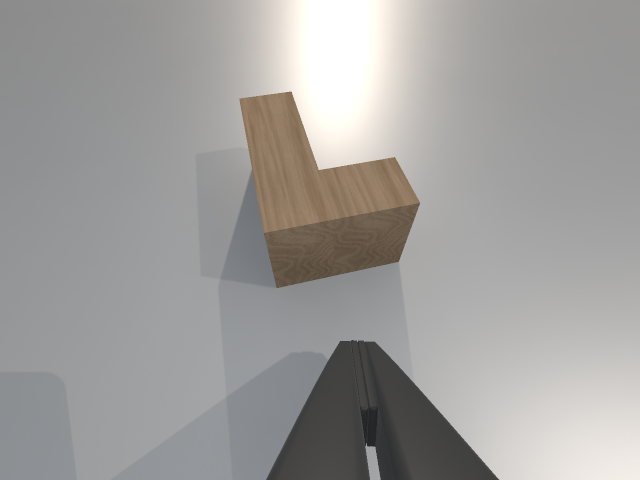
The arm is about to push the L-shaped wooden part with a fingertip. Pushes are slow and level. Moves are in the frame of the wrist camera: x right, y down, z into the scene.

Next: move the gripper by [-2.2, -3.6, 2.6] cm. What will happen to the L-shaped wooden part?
It slides, and turns clockwise by about 15° (seen from above).
